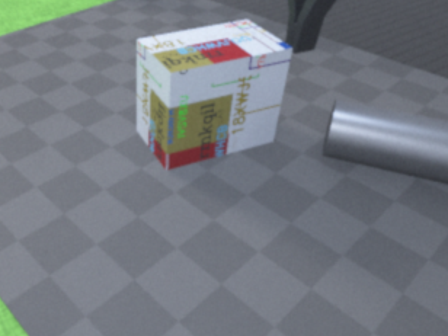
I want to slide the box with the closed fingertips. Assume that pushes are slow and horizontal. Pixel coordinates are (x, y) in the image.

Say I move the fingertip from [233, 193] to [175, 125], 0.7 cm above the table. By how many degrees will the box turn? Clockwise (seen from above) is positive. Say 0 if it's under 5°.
49
